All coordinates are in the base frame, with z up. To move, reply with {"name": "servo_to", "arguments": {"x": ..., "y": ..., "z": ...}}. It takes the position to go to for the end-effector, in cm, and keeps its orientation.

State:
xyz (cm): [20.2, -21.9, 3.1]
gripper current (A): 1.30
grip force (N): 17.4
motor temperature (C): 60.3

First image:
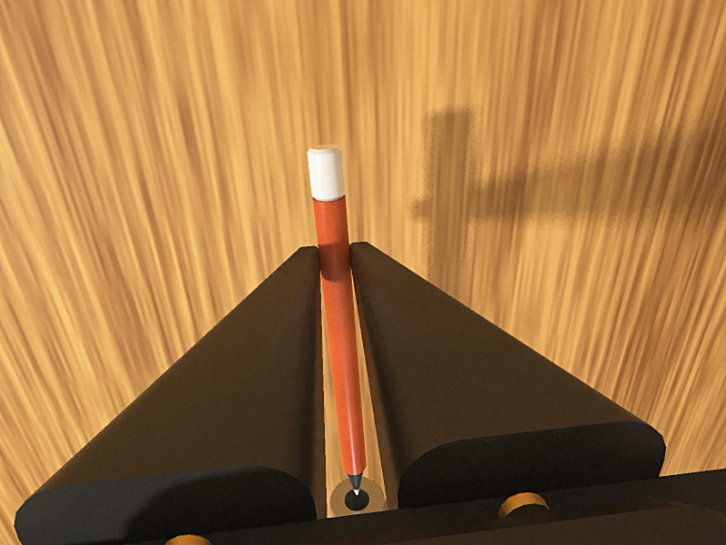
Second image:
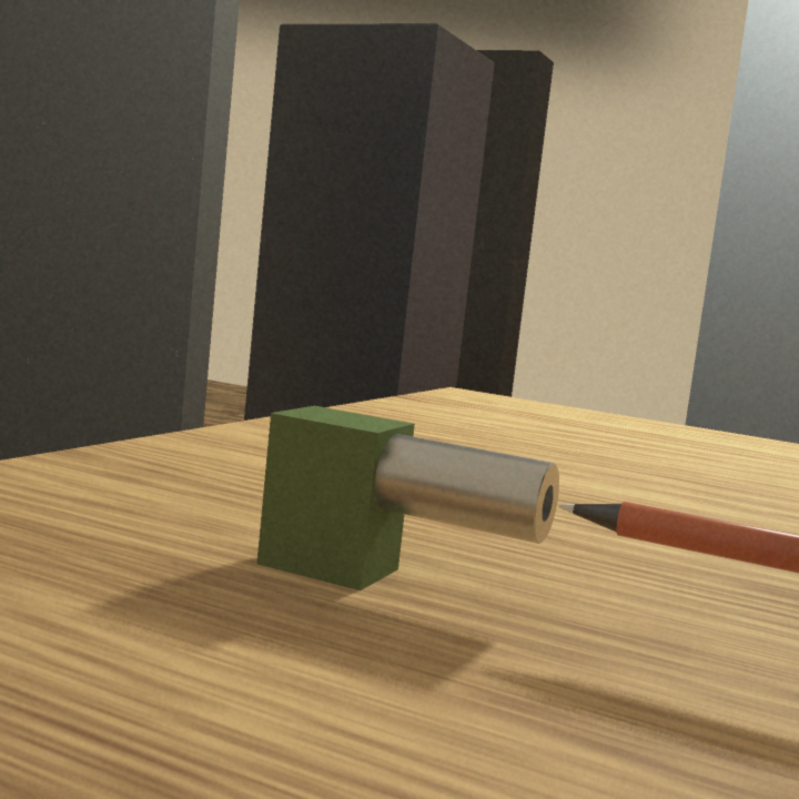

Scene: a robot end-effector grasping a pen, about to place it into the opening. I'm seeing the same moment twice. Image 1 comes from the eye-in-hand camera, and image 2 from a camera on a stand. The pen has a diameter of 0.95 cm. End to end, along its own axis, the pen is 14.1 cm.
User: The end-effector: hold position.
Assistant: {"name": "servo_to", "arguments": {"x": 20.2, "y": -21.9, "z": 3.1}}
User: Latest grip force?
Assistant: 17.4 N
